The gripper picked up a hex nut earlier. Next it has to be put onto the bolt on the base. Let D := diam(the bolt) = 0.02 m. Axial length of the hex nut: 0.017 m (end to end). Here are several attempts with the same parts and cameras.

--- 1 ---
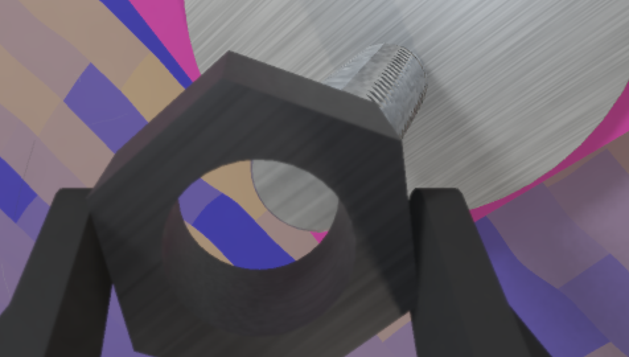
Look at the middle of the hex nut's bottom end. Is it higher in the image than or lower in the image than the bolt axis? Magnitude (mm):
higher, 3 mm
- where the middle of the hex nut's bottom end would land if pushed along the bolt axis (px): (299, 155)
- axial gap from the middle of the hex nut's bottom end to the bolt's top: 19 mm

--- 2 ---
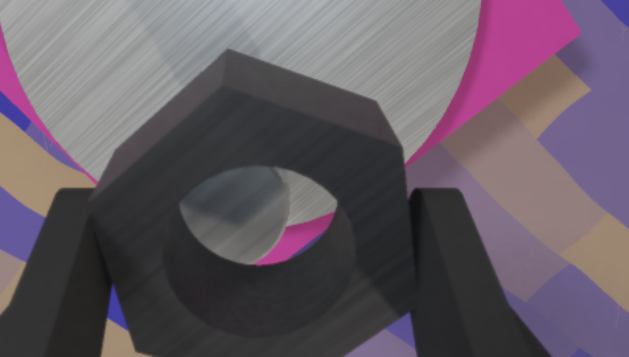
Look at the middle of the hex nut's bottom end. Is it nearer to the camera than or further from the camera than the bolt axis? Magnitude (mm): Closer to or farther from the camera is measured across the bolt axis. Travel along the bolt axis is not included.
nearer, 5 mm
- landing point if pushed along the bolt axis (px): (258, 176)
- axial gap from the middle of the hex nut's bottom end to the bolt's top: 7 mm

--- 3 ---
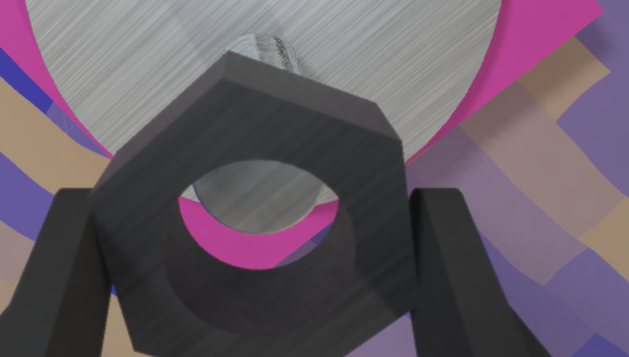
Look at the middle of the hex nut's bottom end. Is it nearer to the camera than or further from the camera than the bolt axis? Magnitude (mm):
0 mm
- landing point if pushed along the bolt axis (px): (258, 173)
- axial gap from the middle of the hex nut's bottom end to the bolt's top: 10 mm

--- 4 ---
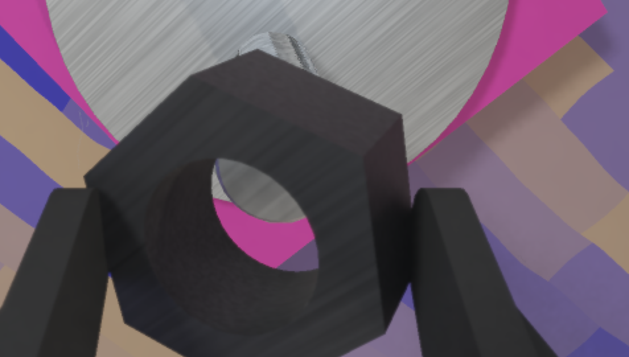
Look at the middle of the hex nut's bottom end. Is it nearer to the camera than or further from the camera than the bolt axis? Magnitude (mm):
0 mm
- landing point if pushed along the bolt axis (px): (280, 162)
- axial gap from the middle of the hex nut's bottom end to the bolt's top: 15 mm

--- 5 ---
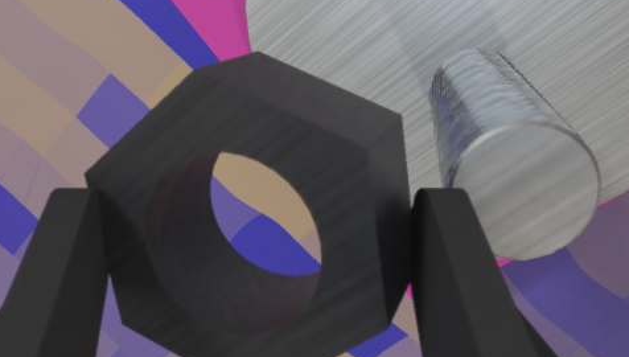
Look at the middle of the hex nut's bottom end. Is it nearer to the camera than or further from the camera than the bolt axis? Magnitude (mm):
nearer, 3 mm
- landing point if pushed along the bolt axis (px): (293, 179)
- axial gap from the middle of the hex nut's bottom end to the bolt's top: 9 mm

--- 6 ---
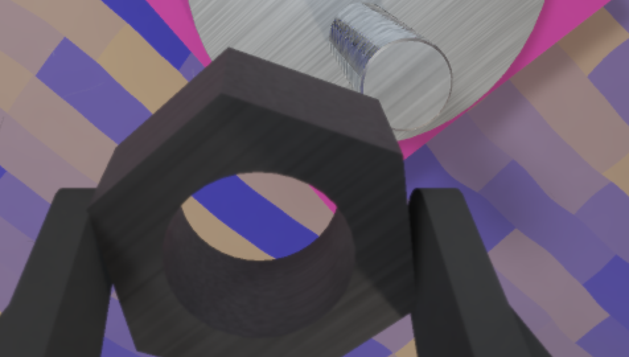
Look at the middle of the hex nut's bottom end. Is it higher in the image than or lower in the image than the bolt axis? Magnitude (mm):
0 mm
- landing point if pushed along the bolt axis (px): (258, 87)
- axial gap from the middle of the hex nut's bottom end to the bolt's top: 62 mm

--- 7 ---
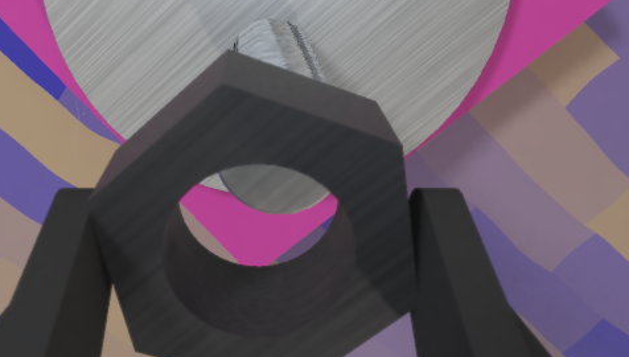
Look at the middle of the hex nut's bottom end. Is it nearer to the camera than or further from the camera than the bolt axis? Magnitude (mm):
further, 2 mm
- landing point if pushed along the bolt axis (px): (258, 164)
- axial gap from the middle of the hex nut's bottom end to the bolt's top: 12 mm
